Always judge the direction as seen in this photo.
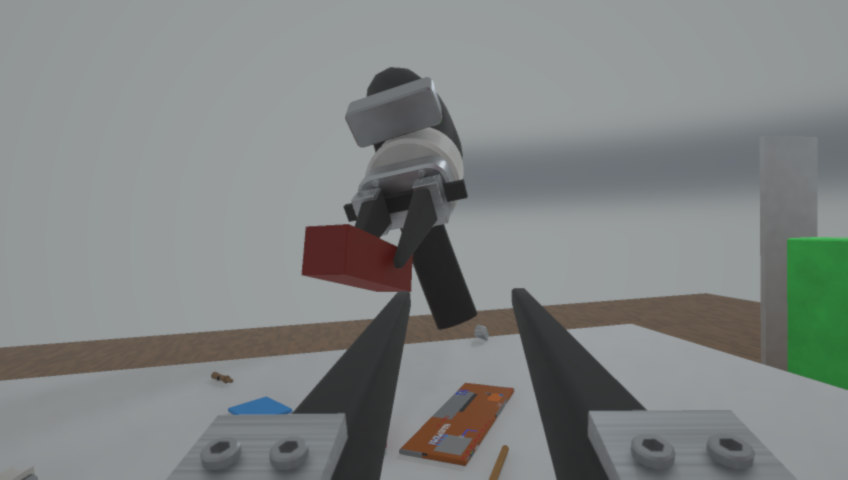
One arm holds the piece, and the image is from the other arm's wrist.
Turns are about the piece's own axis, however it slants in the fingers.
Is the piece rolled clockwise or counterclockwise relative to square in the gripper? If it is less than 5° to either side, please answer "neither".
Clockwise
